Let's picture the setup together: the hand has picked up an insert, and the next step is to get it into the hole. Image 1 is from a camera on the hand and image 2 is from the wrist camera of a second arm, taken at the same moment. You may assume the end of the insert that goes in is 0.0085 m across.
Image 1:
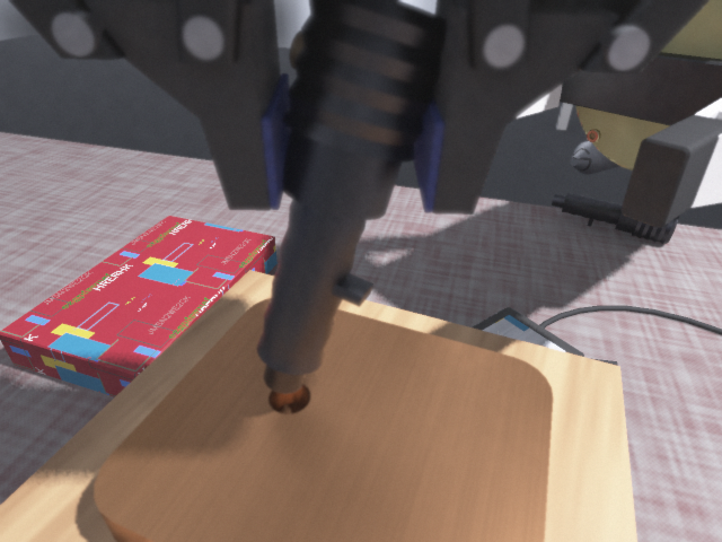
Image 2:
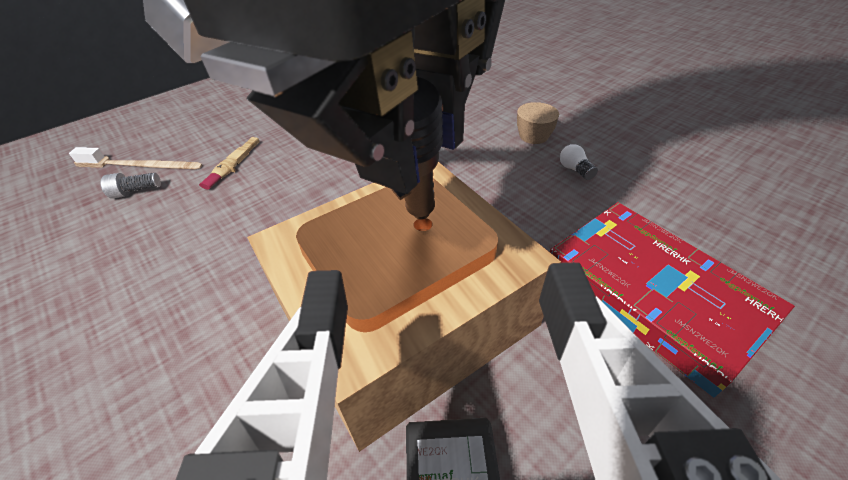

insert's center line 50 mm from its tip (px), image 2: [412, 143]
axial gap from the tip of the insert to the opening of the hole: 6.7 mm
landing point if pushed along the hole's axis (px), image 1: [285, 401]
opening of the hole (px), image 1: [289, 397]
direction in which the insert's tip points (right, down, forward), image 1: [-0.28, 0.86, 0.42]
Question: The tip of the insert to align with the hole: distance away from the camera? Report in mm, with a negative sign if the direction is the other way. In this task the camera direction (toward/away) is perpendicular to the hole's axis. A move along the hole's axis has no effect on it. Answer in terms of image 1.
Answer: +1.1
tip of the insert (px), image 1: [283, 380]
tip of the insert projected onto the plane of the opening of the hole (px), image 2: [421, 222]
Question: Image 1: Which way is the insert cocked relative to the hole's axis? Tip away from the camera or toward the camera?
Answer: toward
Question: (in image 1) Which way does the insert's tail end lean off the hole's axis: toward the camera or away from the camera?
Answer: away
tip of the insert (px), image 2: [421, 212]
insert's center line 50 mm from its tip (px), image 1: [345, 151]
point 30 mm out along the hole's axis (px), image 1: [280, 288]
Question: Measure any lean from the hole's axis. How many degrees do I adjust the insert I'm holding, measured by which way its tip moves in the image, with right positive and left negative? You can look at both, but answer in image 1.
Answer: 16.1°
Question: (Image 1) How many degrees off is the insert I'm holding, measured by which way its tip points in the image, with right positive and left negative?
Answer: -16.1°
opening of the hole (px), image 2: [423, 224]
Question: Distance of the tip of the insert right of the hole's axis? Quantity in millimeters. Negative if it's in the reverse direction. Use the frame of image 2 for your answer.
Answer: -0.5
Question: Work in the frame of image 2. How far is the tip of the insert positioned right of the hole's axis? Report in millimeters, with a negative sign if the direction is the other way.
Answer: -0.5
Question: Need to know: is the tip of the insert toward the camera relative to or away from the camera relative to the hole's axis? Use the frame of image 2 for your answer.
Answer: away
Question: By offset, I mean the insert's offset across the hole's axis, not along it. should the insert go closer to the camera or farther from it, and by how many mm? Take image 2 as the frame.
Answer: closer to the camera, 1.5 mm
